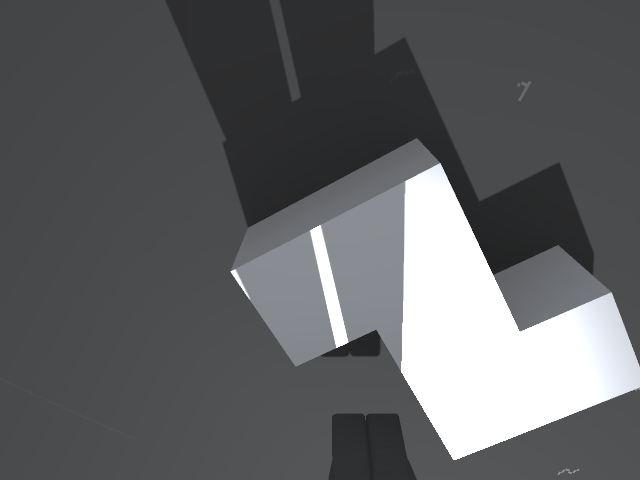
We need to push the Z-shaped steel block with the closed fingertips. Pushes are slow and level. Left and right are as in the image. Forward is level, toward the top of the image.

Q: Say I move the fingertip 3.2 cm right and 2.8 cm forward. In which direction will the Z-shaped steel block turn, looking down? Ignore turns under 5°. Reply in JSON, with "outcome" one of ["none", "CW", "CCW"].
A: {"outcome": "CCW"}

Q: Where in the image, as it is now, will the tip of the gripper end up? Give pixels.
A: (495, 343)
